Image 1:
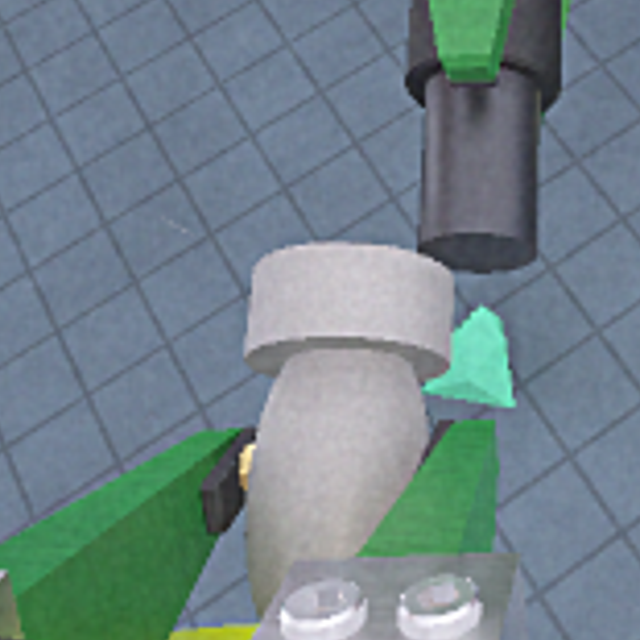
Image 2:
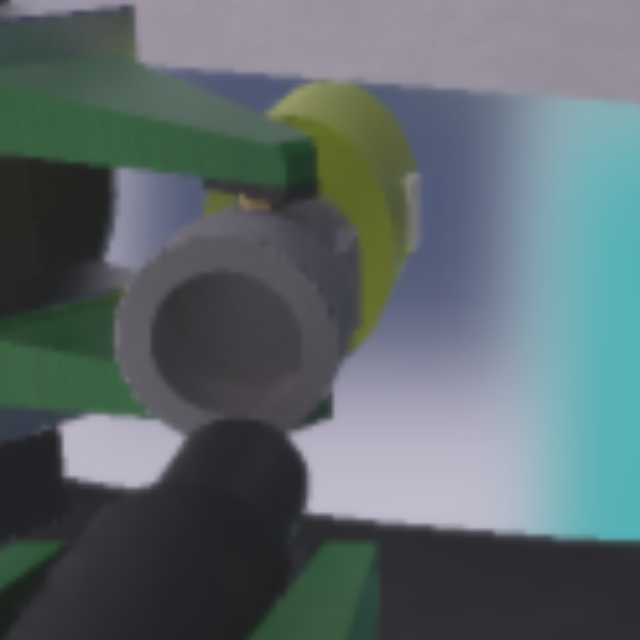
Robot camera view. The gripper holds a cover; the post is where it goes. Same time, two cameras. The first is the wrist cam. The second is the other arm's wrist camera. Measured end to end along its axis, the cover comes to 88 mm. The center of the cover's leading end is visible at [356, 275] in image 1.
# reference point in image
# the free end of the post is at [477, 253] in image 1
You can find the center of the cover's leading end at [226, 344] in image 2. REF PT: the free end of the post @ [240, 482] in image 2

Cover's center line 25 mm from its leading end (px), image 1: [340, 486]
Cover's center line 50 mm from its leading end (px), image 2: [311, 228]
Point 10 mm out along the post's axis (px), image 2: [261, 446]
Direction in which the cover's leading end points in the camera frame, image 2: [0.03, 0.28, -0.96]
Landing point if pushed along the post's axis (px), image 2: [220, 352]
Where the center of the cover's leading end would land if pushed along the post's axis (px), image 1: [357, 255]
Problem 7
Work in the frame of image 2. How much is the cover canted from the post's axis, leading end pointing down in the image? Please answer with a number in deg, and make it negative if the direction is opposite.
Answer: 0
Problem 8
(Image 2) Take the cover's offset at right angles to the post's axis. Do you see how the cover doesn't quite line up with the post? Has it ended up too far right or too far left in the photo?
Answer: It's ended up too far left.
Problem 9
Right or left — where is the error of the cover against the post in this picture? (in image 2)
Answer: Left
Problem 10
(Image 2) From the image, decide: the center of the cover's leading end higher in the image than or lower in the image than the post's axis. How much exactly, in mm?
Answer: Higher, 14.4 mm
